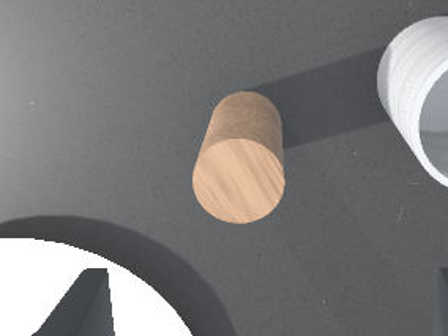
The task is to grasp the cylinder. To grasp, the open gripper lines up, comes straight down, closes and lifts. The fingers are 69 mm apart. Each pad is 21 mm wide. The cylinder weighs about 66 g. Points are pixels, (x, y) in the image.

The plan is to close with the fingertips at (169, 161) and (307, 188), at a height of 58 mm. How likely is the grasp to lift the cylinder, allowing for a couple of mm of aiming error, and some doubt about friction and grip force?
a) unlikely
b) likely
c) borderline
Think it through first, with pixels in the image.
Way in: clear.
The fingers overlap it by 24 mm from their tips.
Width at the pads: 41 mm
Once gripped, the pads press on it head-on.
Weight: about 66 g
Center of mass: (242, 150), 7 mm horizontally from the middle of where it's gripped
The pads can hold that.
Answer: b
